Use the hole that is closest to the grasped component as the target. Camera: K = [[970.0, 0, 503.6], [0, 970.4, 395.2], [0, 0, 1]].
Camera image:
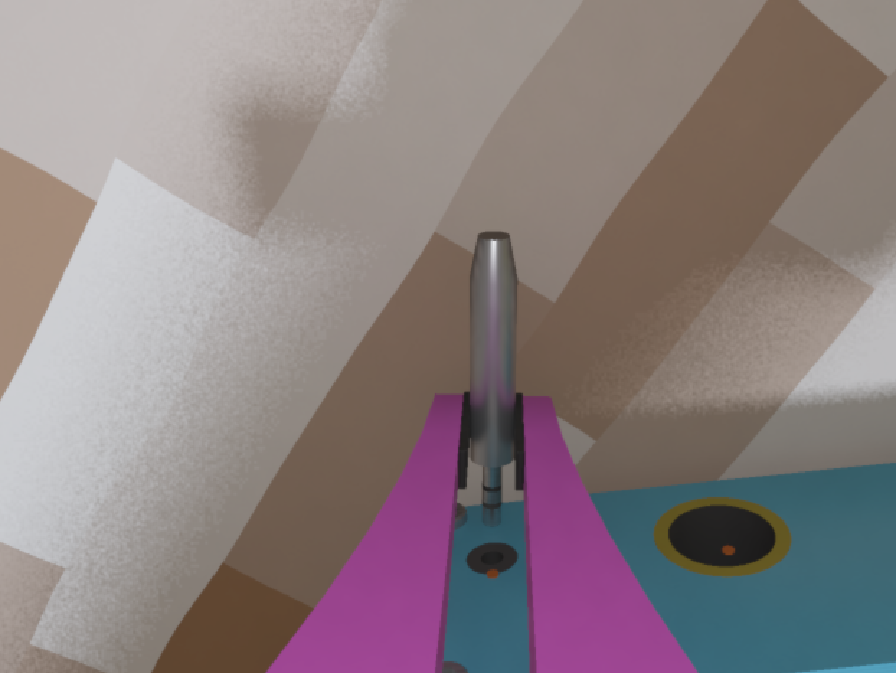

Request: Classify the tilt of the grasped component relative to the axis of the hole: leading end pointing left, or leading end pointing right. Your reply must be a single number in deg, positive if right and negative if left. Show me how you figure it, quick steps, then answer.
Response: Leading end at (491,523)
50 mm back along its center line: (493,259)
If it were straight, that would be at (460,262)
The difference has a component of 33.0 px right
At about 6.31 px/mm, that's 33.0 / 6.31 = 5.2 mm
Its rear end leans asin(5.2 / 50) = 6° that way, so its leading end points left
Answer: -6
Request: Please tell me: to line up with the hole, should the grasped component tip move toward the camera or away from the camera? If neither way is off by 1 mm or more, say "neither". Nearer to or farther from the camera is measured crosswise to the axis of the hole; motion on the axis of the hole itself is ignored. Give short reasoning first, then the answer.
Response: Leading end at (491,523), hole at (492,558)
Gap along the axis ≈ 0.3 mm
Pushed straight in, it lands at (491,524)
Its miss has a component of 33.0 px away from the camera
Scale that way ≈ 3.32 px/mm
Offset = 33.0 / 3.32 = 9.9 mm
Answer: toward
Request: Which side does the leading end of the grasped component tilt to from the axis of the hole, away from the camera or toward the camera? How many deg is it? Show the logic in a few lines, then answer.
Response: If it were straight, the grasped component would be seen about 55° from end-on
It's seen about 56° from end-on
Its rear end leans 56 - 55 = 1° away from the camera, so its leading end points toward the camera
Answer: 1° toward
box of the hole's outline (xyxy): [480, 551, 503, 565]
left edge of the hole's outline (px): (480,559)
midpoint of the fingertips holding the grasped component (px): (492,409)
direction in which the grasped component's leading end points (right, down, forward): [-0.01, 0.90, 0.44]
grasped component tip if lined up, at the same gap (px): (491,556)
